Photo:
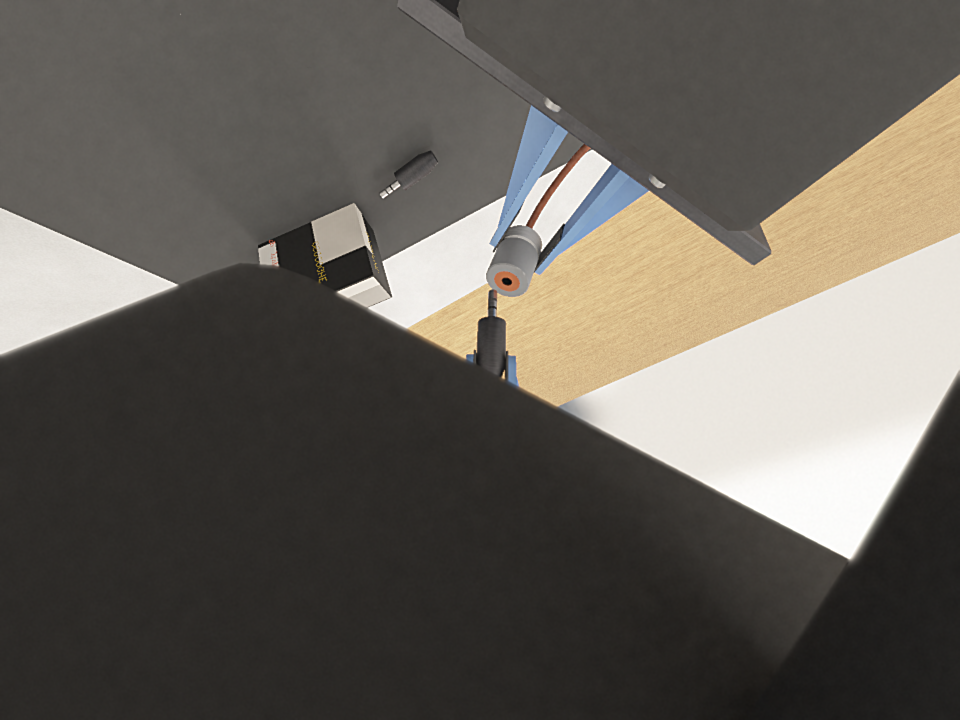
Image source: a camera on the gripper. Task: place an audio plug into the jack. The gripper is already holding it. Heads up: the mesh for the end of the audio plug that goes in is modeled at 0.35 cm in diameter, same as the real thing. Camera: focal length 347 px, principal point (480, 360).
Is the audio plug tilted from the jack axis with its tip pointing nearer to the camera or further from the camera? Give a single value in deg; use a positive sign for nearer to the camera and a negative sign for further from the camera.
6
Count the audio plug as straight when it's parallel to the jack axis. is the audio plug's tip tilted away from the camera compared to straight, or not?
no
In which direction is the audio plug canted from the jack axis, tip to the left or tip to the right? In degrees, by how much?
17° left
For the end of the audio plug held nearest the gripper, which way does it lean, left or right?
right
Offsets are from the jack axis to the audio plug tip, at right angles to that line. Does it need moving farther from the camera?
No.
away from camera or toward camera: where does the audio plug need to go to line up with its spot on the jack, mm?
toward camera, 4.0 mm
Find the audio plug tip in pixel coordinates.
(492, 290)
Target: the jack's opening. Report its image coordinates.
(506, 281)
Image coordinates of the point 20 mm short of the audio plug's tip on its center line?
(491, 337)
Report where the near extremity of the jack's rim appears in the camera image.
(508, 277)
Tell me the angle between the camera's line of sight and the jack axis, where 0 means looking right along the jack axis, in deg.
46
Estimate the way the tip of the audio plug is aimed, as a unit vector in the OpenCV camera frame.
[0.04, -0.92, 0.39]
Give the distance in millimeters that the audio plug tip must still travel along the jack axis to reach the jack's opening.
3.3 mm
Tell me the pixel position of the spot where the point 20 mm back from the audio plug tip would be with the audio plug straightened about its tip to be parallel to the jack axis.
(476, 330)
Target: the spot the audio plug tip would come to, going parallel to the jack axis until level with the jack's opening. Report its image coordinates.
(495, 284)
